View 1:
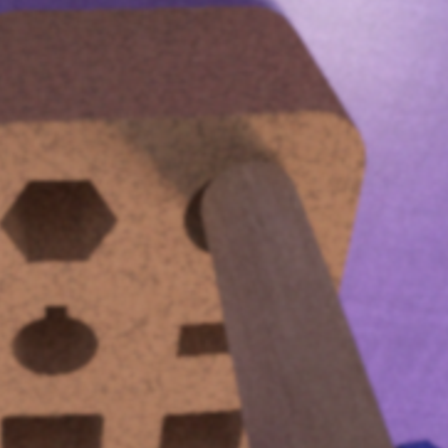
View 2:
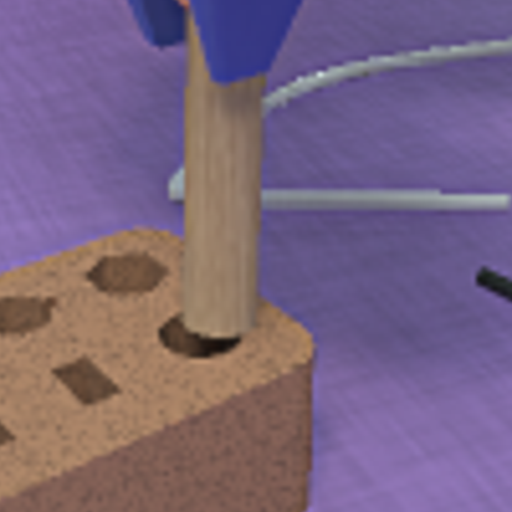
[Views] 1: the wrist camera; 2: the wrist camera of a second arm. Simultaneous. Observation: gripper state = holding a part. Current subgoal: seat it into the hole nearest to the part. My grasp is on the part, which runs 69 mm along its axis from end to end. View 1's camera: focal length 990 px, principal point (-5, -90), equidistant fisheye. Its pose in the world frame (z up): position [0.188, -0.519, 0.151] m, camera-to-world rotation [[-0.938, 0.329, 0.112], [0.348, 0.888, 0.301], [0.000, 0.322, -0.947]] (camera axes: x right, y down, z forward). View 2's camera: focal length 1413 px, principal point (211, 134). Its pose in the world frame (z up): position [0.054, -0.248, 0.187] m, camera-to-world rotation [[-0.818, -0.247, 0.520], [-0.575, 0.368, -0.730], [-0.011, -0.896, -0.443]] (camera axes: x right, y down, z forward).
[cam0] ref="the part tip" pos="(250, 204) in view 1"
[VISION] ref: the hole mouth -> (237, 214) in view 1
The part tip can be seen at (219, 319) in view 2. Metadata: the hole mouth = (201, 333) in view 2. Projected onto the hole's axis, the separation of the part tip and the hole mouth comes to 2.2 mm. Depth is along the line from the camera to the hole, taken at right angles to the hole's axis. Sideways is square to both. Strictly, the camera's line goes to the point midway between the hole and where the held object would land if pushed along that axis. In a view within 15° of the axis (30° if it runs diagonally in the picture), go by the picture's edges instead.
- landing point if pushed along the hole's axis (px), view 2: (219, 329)
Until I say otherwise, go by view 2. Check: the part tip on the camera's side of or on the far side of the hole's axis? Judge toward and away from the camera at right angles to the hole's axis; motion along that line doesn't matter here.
far side
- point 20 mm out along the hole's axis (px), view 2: (199, 241)
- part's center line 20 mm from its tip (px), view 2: (221, 221)
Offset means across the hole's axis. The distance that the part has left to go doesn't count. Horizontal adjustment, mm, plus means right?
-3.4 mm
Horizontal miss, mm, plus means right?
3.4 mm
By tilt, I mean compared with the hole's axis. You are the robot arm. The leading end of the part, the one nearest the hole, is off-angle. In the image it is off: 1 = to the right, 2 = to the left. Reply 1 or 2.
2
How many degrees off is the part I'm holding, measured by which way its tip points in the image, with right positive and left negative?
-2°
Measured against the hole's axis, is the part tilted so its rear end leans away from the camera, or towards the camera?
away
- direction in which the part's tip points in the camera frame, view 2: [-0.02, 0.94, 0.33]
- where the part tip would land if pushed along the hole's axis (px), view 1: (246, 195)
